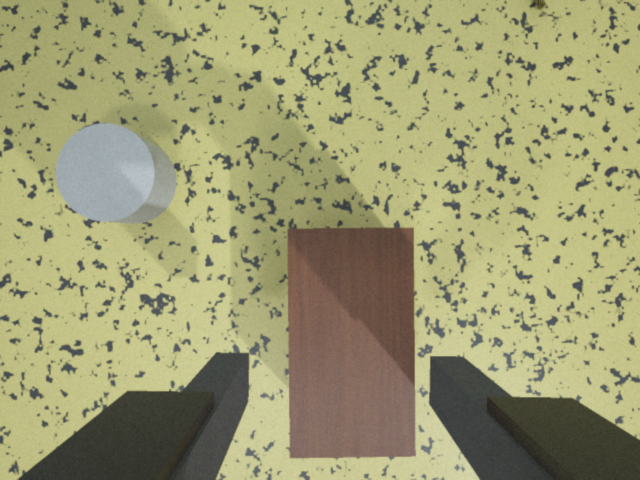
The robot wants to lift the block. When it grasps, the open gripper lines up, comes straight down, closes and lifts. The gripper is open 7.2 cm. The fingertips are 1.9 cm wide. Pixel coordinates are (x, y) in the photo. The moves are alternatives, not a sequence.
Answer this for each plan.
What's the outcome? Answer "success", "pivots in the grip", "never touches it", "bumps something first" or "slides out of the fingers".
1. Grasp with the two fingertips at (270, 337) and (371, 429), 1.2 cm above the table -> slides out of the fingers
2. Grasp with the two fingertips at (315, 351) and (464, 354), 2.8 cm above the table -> bumps something first
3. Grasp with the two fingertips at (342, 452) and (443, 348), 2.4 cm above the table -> slides out of the fingers
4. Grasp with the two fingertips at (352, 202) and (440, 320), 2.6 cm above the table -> slides out of the fingers
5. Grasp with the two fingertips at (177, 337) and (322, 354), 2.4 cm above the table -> bumps something first
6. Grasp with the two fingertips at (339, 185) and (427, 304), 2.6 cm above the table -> slides out of the fingers
